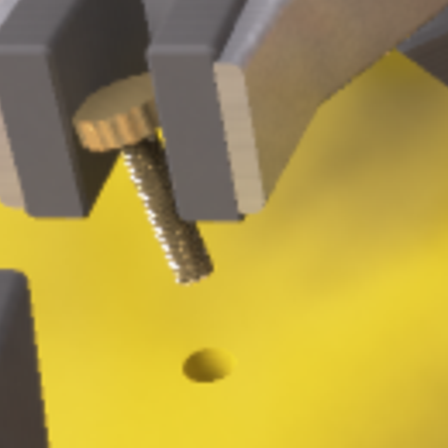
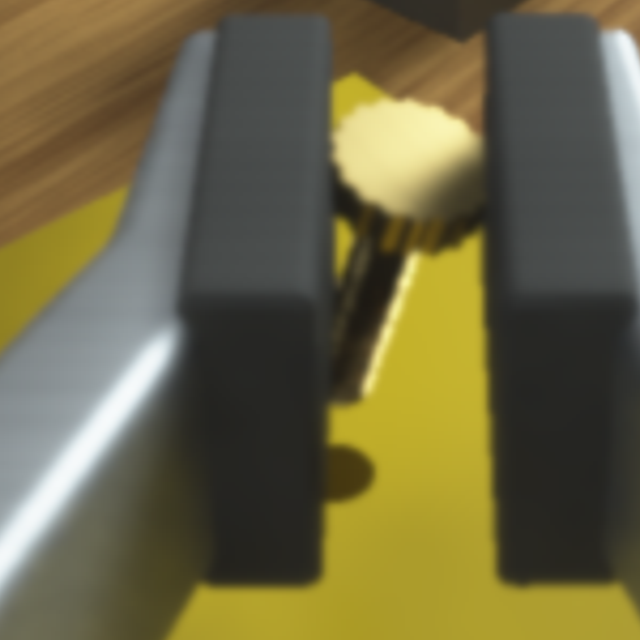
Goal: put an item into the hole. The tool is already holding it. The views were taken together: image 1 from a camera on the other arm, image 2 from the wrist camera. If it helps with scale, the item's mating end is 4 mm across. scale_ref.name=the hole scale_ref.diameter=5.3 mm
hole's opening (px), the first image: (209,365)
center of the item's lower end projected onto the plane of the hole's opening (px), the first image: (211,350)
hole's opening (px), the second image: (334,473)
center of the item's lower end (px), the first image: (196,274)
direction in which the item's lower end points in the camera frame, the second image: [-0.25, 0.79, 0.56]
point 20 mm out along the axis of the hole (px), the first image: (176,199)
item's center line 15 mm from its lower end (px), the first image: (138,139)
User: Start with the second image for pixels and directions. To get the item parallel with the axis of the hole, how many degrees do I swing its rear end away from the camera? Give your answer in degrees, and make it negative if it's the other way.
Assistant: 7
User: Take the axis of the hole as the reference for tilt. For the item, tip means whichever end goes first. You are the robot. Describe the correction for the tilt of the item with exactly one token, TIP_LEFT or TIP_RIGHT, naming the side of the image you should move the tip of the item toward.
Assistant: TIP_RIGHT
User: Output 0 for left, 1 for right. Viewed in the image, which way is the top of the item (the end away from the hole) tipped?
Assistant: 1
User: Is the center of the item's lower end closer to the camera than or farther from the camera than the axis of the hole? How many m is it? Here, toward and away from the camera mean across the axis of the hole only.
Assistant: closer, 0.0021 m
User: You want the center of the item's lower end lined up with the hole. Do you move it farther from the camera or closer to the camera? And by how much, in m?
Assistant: farther, 0.0021 m
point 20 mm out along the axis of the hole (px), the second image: (328,227)
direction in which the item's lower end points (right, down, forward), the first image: [0.31, 0.87, 0.39]
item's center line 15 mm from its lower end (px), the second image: (395,214)
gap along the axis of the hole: 0.0096 m
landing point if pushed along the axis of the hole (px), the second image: (339,497)
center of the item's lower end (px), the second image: (336,383)
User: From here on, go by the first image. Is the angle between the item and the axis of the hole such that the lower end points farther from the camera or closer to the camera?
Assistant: closer
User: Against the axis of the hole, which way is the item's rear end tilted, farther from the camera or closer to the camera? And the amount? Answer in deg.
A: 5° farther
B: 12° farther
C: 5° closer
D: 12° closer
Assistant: B
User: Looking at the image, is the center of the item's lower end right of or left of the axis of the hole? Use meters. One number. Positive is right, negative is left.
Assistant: 0.0005
